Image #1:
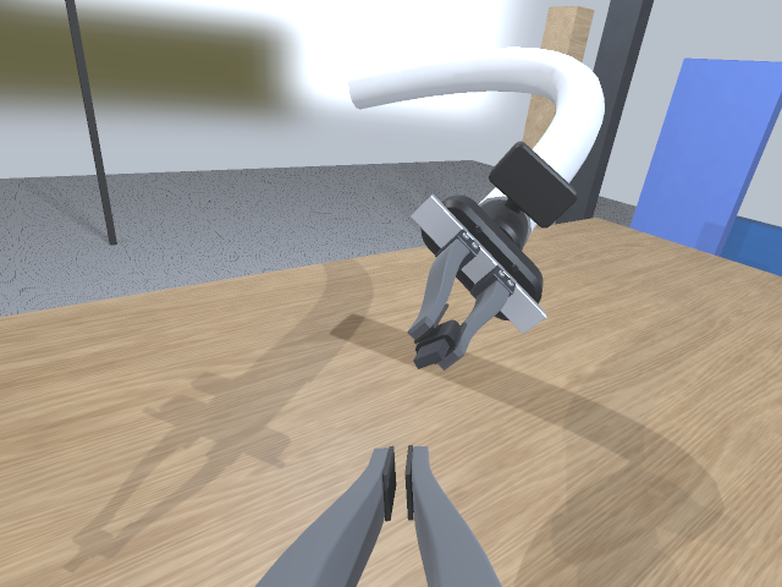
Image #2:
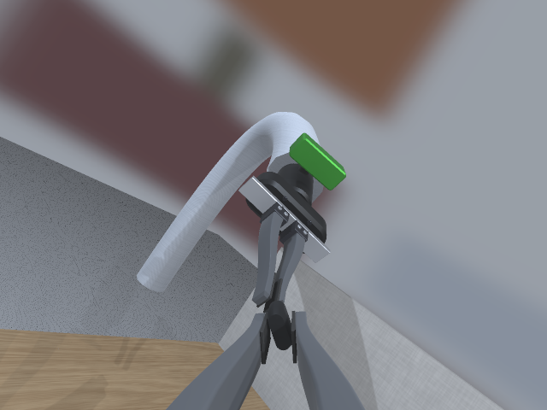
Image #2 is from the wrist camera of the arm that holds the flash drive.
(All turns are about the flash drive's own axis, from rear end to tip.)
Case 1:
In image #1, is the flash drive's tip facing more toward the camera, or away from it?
Toward
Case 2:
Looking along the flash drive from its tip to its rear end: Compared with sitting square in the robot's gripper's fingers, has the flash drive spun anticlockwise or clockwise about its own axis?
Clockwise
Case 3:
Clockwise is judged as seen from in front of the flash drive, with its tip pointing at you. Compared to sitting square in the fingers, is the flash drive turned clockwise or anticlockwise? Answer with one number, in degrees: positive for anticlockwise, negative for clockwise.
-16
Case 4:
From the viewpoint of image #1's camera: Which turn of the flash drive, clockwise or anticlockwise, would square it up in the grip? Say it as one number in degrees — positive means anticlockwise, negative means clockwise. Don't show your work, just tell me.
+16
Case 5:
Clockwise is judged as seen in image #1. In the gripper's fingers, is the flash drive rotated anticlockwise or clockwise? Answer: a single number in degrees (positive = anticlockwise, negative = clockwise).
-16
